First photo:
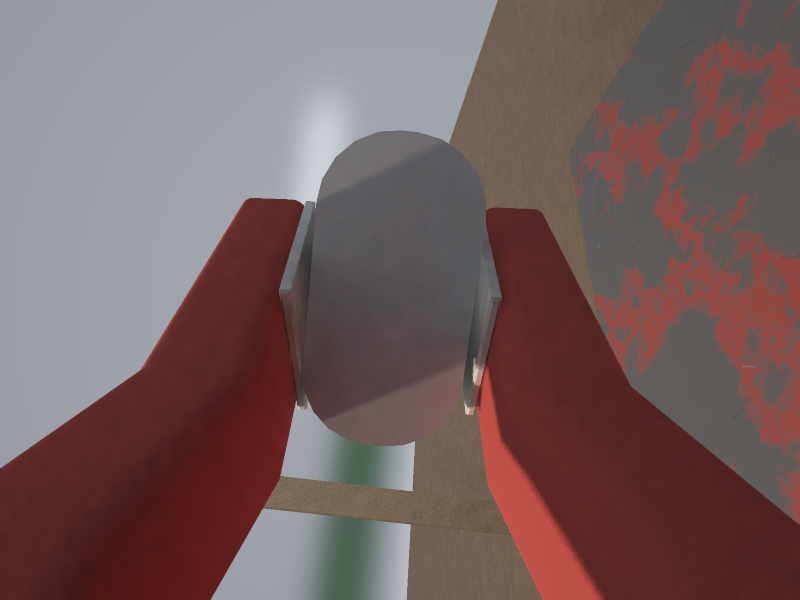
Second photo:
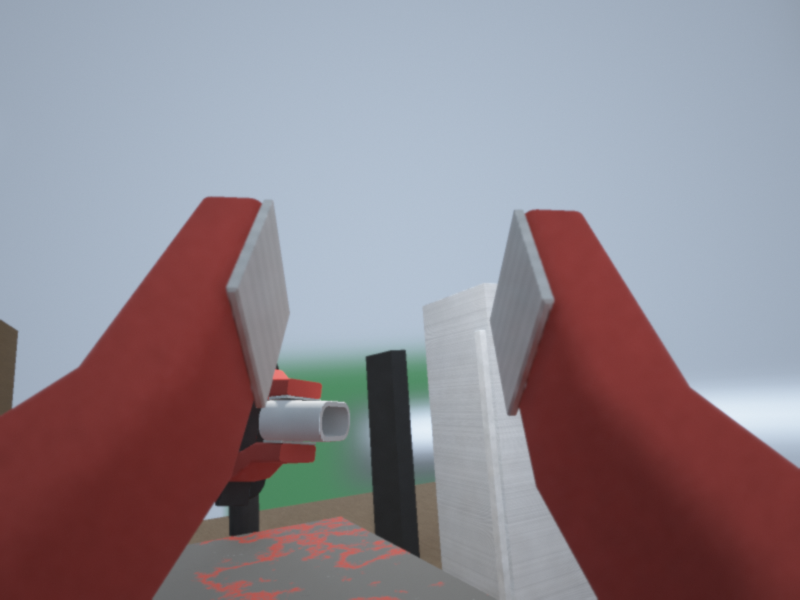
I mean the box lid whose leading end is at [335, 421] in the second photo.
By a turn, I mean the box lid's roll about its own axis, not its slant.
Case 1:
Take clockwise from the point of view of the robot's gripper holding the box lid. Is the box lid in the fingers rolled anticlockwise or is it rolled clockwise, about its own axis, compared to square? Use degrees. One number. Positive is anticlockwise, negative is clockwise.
-4

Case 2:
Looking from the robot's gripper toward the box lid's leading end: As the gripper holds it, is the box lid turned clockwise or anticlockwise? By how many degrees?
clockwise, 4°

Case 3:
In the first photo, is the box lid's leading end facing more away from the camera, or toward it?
away

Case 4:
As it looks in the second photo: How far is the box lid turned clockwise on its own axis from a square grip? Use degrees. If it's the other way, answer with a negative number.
-4

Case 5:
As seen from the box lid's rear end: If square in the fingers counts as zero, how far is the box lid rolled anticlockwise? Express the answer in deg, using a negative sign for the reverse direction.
-4
